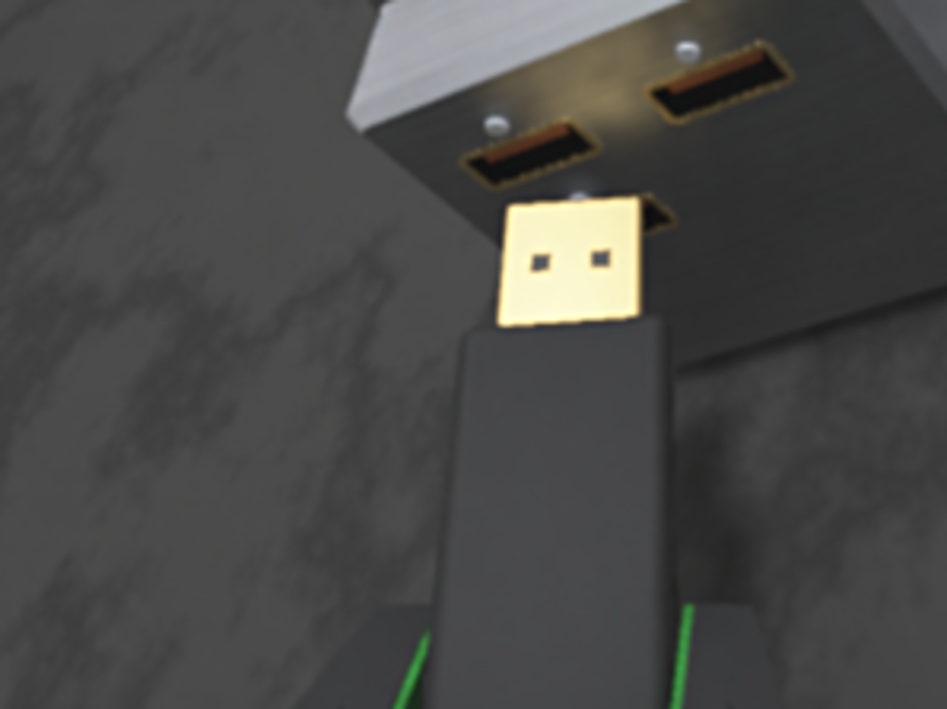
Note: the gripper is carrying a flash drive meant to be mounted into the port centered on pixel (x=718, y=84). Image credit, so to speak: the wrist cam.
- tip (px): (576, 212)
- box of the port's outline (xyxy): [647, 47, 789, 120]
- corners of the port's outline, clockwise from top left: (647, 91), (763, 47), (789, 77), (675, 120)
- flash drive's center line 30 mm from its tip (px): (559, 581)
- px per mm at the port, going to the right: 11.0
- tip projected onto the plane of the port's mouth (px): (583, 163)

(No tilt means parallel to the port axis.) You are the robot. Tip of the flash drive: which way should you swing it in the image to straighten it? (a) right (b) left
a

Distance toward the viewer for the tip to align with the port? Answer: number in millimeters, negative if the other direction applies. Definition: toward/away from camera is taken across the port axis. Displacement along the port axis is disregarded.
13.3

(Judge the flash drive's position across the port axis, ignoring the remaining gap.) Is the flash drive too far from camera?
Yes

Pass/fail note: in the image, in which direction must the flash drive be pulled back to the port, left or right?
Right

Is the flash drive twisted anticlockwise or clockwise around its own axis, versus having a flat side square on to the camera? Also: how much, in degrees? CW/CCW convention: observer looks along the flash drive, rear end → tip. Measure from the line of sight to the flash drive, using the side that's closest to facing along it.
anticlockwise, 7°

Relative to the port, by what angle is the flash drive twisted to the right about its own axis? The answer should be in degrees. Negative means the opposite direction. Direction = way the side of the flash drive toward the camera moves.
30

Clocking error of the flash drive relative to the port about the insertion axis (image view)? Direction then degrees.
CW 30 deg

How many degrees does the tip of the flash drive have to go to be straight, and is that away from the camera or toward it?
7°, away from the camera

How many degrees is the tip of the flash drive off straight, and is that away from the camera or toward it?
7°, toward the camera
